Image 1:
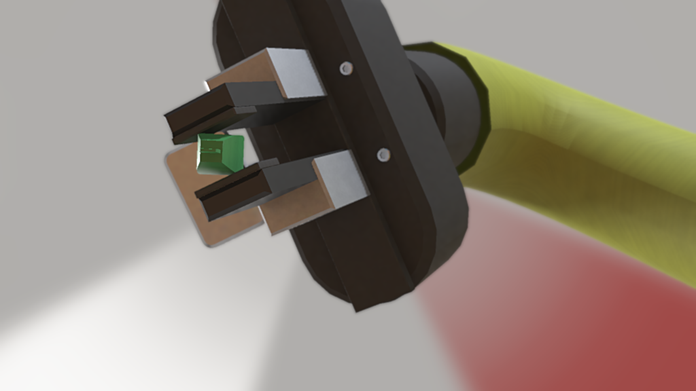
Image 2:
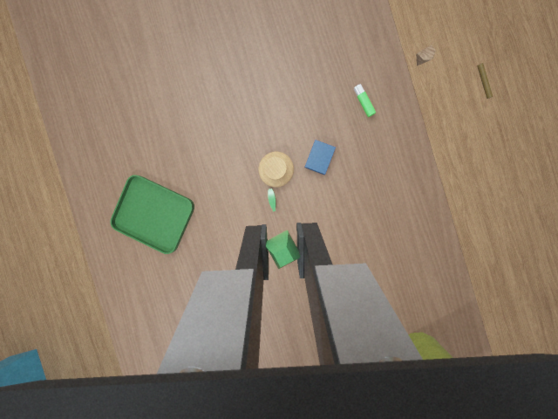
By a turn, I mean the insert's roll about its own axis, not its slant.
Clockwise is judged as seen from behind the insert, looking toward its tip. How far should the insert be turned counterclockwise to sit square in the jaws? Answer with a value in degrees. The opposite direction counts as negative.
-26
